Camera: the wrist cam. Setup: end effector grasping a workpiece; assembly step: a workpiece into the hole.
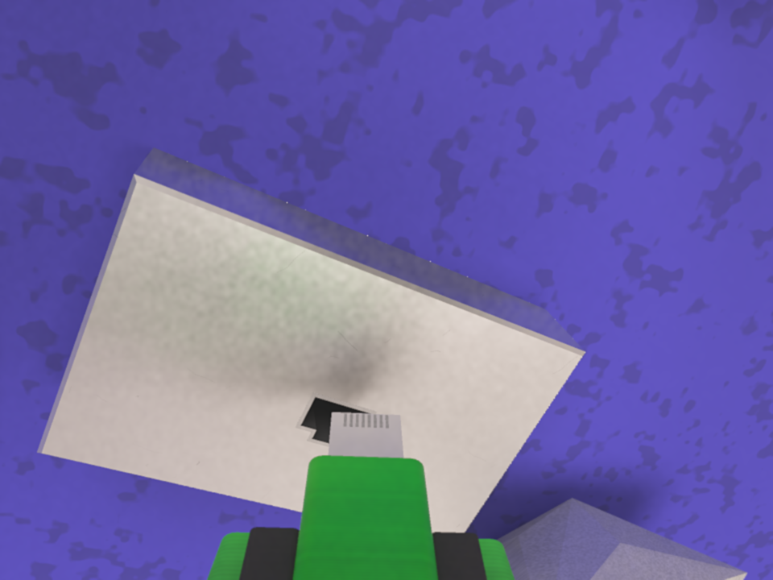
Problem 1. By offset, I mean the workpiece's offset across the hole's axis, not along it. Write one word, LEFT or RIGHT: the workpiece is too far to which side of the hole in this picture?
RIGHT

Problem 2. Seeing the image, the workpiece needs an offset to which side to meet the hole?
The left

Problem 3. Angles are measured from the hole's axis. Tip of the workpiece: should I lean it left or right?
Left.

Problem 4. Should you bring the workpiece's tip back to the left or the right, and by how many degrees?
The left, 9°

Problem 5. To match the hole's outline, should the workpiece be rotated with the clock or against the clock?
with

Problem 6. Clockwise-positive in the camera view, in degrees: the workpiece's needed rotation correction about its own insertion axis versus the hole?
23°

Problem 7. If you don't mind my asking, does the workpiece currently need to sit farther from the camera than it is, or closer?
farther

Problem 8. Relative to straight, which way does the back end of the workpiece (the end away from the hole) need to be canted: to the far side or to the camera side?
Far side
